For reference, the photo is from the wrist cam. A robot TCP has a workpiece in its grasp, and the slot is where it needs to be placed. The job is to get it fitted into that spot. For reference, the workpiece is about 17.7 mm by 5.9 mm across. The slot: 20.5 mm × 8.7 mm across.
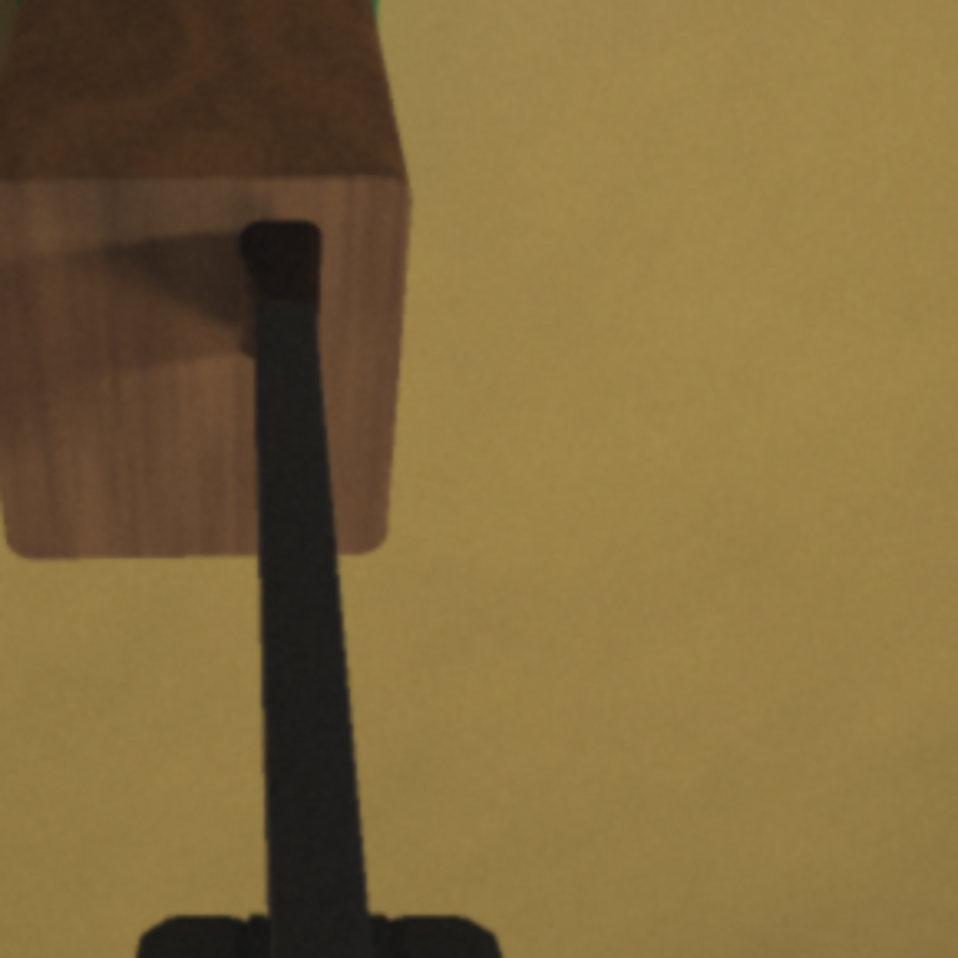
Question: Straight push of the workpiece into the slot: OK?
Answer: Yes. It's lined up and straight, so push it straight in.
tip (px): (284, 365)
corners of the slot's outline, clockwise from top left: (239, 220), (322, 219), (318, 359), (240, 360)
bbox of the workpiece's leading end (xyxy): [254, 299, 315, 427]
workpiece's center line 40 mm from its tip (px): (312, 889)
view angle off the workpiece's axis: 51 deg
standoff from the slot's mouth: 9.7 mm
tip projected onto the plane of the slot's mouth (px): (280, 286)
